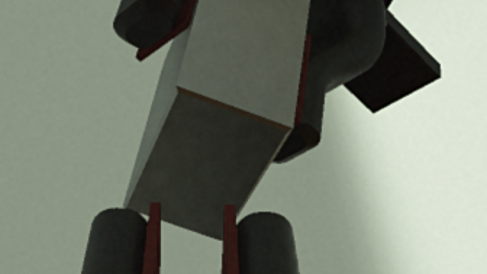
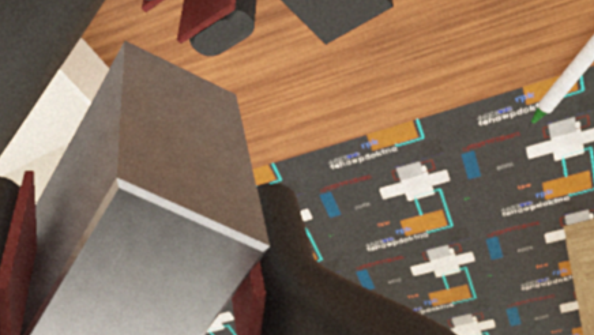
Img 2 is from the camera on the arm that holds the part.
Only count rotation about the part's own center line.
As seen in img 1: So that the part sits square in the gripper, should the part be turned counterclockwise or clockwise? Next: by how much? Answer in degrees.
Clockwise, 26°
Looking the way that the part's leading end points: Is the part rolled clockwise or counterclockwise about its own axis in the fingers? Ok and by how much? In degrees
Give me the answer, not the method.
Clockwise, 26°
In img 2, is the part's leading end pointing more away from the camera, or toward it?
Away
